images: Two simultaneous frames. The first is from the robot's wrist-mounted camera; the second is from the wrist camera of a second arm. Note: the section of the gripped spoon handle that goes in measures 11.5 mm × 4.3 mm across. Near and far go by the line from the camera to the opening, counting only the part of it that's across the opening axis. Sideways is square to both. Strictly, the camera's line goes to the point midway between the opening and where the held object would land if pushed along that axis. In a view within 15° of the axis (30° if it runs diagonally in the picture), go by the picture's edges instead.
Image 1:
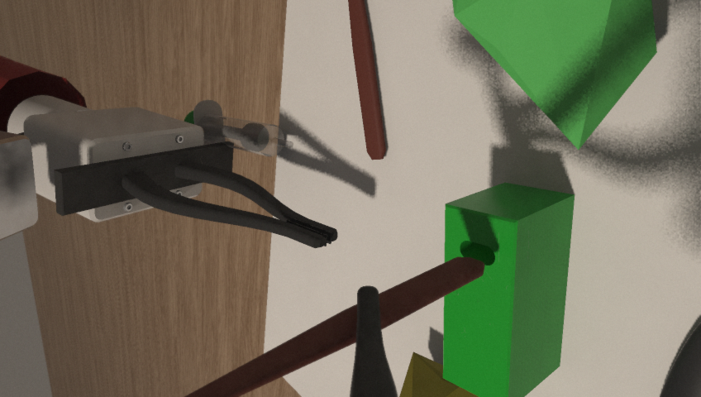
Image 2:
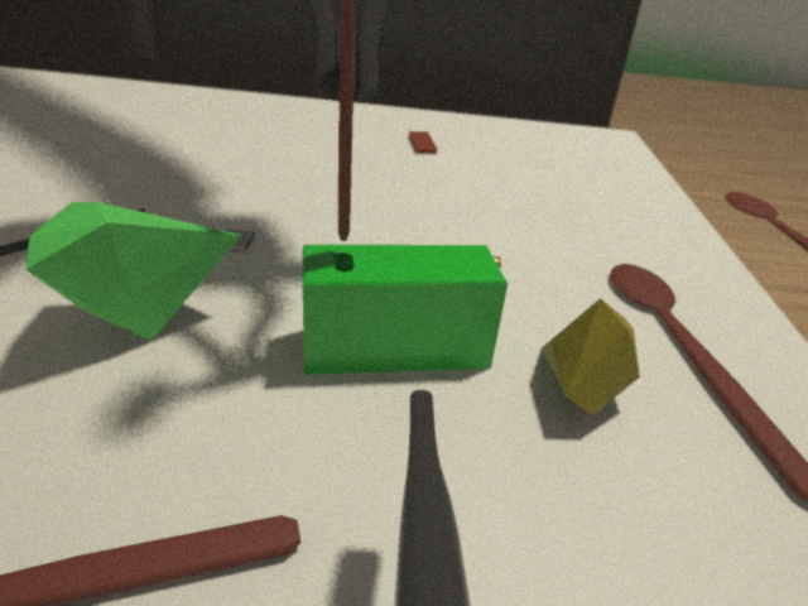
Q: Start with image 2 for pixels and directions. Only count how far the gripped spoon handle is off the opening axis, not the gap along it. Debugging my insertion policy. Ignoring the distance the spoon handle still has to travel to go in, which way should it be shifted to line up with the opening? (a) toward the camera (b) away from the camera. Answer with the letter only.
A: a
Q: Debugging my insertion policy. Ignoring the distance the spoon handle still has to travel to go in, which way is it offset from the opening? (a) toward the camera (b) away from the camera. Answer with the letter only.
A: b
